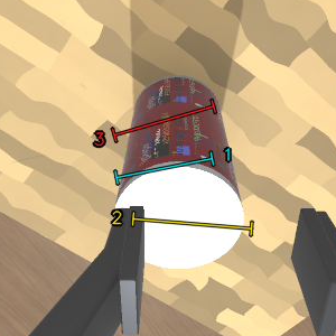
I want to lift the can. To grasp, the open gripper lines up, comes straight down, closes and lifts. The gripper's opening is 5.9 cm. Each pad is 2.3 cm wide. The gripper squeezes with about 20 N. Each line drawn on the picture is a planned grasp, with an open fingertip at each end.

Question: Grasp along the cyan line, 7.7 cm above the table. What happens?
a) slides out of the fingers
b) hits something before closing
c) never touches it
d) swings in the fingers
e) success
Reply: b
